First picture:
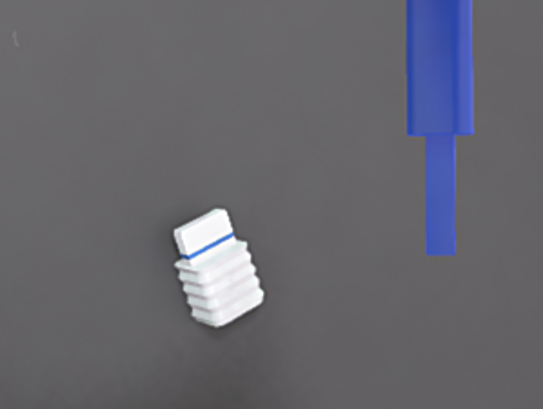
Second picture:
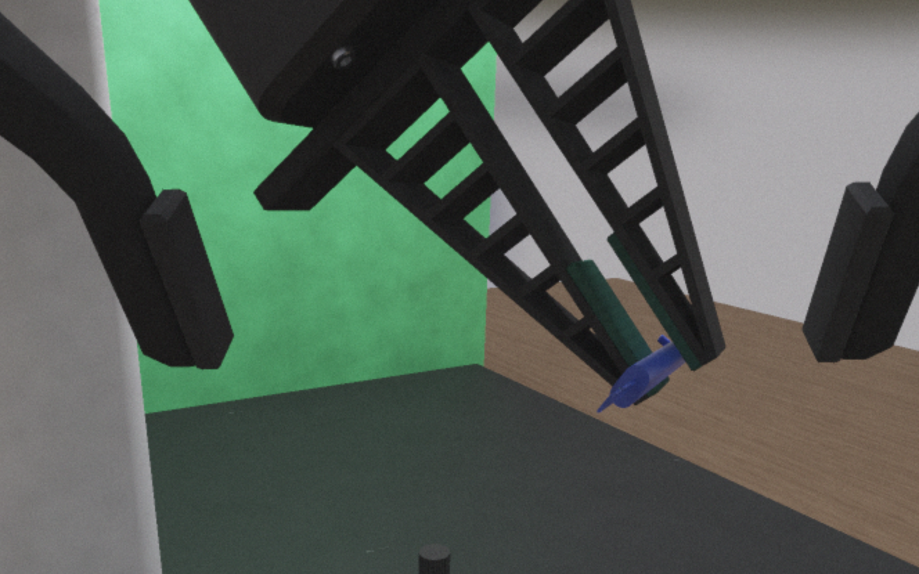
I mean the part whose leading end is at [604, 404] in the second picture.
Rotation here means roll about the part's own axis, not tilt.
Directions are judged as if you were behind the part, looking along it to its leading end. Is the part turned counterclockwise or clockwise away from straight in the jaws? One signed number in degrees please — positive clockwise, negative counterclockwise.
18
